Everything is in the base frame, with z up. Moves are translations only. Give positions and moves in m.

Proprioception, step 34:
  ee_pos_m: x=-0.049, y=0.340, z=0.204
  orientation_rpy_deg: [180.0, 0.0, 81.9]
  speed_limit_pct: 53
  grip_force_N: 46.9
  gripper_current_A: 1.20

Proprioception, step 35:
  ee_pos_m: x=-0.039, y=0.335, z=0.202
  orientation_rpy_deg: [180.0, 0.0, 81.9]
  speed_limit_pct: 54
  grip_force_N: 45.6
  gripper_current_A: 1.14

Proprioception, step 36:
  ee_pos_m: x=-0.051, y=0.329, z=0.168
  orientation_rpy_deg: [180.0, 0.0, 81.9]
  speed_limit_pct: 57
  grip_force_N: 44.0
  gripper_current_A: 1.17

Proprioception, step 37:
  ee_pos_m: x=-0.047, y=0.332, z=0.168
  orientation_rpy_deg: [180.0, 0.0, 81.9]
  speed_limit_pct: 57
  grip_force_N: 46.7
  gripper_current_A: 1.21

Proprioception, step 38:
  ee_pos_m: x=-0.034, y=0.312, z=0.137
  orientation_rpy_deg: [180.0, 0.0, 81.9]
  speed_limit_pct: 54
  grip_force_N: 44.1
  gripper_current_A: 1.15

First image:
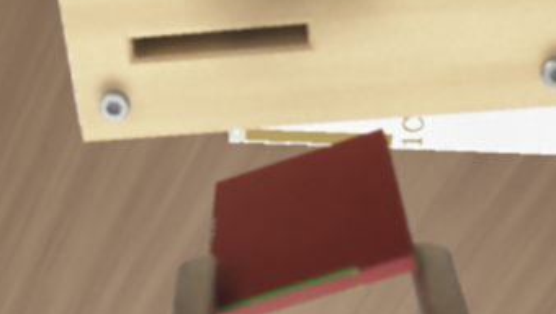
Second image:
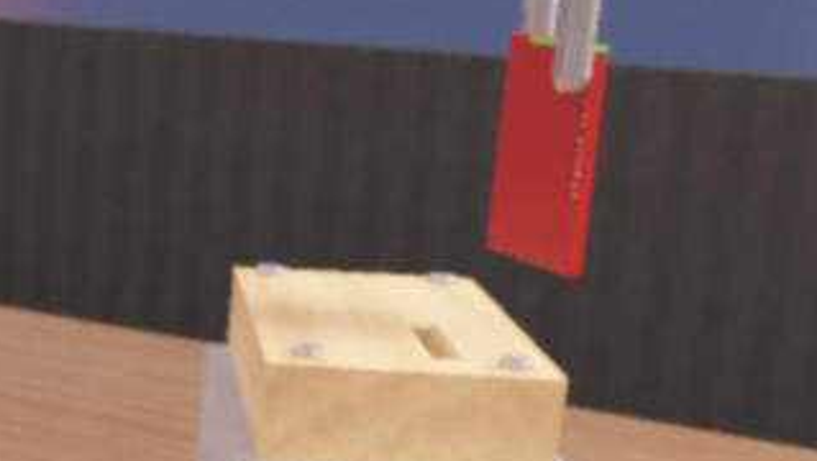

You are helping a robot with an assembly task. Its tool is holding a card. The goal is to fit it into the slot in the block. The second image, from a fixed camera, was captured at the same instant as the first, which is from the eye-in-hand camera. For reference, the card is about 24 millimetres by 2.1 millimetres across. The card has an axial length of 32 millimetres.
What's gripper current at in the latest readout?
1.15 A
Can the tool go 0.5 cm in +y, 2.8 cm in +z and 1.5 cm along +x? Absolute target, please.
x=-0.019, y=0.317, z=0.165
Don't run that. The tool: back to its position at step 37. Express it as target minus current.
x=-0.013, y=0.020, z=0.031
